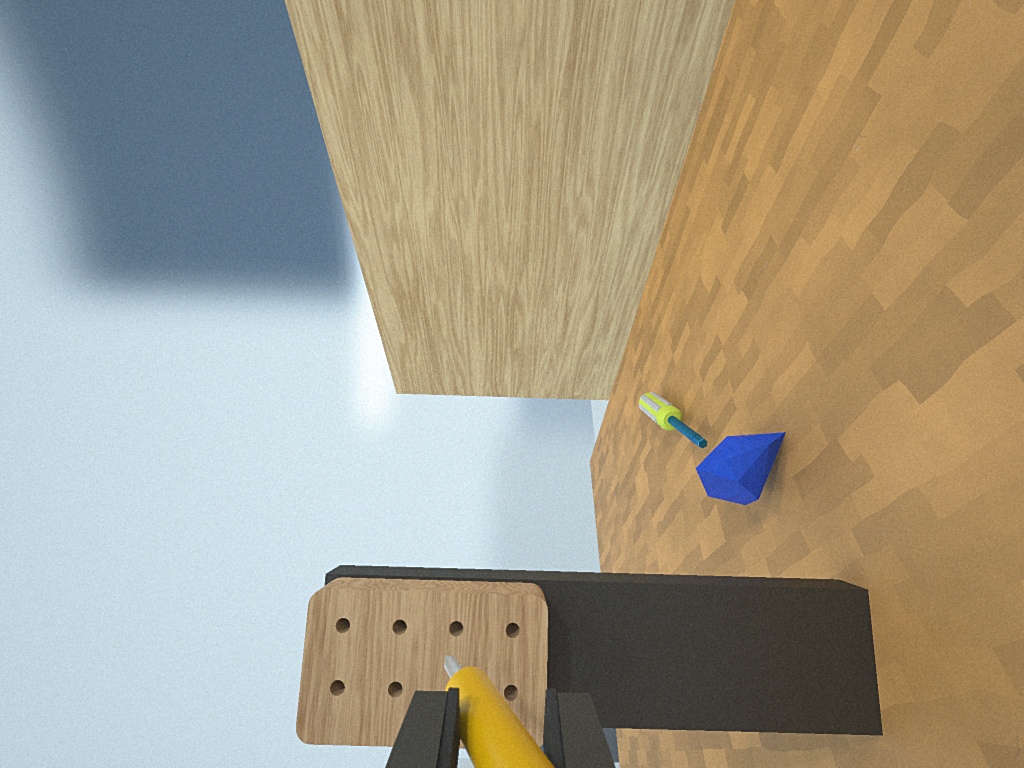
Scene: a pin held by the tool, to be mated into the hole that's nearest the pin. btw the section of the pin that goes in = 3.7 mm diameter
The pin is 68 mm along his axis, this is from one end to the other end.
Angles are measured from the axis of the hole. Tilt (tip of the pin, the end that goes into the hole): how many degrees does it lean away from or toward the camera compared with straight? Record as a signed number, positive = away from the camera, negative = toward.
7.0°
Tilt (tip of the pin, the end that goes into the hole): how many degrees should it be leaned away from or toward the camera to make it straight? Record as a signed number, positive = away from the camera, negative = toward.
-7.0°
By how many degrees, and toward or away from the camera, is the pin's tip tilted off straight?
7.0 degrees, away from the camera.
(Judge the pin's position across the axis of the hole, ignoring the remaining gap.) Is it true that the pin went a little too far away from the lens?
No
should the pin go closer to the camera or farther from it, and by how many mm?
farther from the camera, 3 mm
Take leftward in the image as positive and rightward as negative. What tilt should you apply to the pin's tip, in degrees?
-18.9°
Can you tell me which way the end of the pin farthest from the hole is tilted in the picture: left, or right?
Right
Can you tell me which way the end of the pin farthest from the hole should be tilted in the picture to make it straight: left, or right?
Left
